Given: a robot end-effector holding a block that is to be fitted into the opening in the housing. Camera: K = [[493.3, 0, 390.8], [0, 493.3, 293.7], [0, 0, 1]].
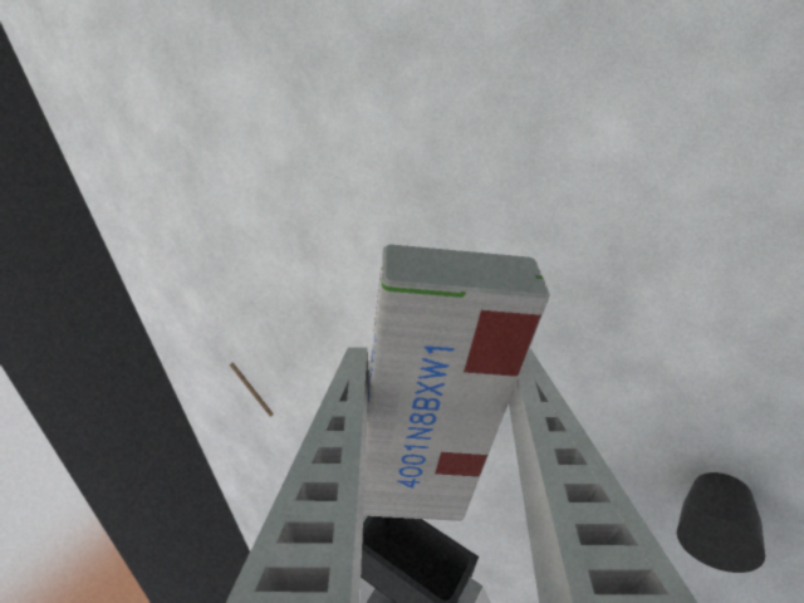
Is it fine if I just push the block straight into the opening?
Not yet. Tilt the block's back end 6° to the left and 8° nearer to the camera, pivoting on its tip. Turn it 33° clockwise, as seen from its back end. Move the block 1.9 mm to the right and 5.3 mm nearer to the camera. Then guide it straight in.

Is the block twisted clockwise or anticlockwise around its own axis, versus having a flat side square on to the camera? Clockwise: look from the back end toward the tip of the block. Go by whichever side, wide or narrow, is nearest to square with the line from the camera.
anticlockwise

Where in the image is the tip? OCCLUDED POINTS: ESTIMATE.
x=409, y=497

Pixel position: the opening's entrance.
x=414, y=549

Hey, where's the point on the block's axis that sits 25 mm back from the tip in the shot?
x=424, y=436

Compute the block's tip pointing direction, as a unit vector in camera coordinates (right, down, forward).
[-0.11, 0.78, 0.61]

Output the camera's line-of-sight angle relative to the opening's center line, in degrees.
17

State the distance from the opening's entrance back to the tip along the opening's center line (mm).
21.2

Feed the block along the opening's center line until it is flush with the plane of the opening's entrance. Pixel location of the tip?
x=408, y=528

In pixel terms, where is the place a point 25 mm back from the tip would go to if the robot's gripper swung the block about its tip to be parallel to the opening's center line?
x=411, y=449
